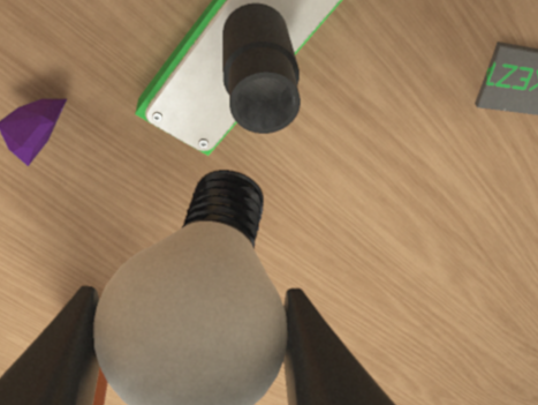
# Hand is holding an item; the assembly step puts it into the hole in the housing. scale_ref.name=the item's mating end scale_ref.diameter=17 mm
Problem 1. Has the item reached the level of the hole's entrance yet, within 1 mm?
no
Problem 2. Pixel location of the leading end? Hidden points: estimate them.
(230, 194)
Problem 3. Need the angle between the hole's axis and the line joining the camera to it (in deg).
31.2°
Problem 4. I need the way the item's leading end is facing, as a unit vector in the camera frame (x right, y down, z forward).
[0.21, -0.62, 0.76]
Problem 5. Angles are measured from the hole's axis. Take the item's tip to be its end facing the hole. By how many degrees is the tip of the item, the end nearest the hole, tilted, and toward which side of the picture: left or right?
12.2° to the right
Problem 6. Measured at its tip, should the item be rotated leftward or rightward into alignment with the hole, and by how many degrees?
Leftward, 12.2°
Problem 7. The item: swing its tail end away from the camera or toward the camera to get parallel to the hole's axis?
toward
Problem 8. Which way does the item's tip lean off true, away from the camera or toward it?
Toward
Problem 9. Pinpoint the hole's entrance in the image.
(265, 104)
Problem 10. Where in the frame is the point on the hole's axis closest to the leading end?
(277, 198)
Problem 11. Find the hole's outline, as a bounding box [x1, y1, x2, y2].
[235, 77, 294, 129]
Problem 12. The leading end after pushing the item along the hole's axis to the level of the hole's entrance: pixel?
(228, 100)
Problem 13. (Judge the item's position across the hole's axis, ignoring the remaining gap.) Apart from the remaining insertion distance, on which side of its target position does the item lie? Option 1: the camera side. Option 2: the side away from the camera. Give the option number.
1
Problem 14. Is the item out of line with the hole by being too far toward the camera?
Yes
